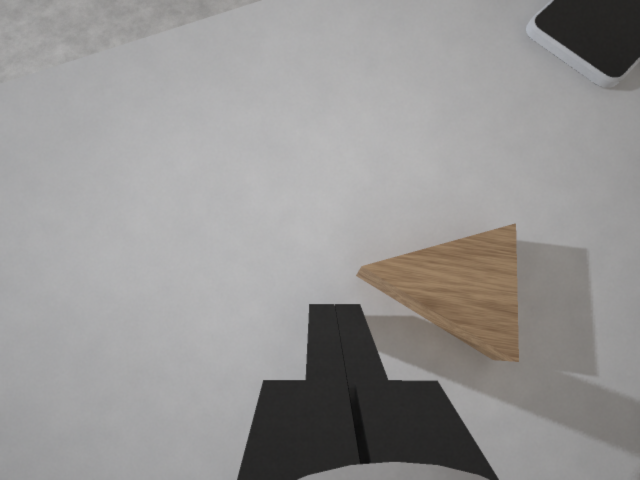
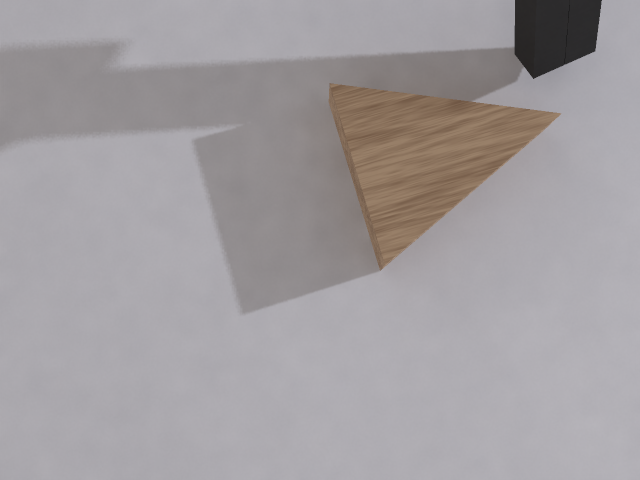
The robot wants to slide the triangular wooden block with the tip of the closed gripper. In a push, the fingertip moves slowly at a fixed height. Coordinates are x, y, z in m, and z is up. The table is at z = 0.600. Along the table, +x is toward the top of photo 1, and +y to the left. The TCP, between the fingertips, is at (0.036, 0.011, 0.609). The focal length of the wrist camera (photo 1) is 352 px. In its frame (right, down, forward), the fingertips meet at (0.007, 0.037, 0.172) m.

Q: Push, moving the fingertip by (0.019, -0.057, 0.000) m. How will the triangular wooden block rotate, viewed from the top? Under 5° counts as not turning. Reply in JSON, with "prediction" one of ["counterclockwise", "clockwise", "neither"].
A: {"prediction": "clockwise"}

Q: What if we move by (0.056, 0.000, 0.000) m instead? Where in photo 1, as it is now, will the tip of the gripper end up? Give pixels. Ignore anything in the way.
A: (333, 208)

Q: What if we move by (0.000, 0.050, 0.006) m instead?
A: (228, 314)
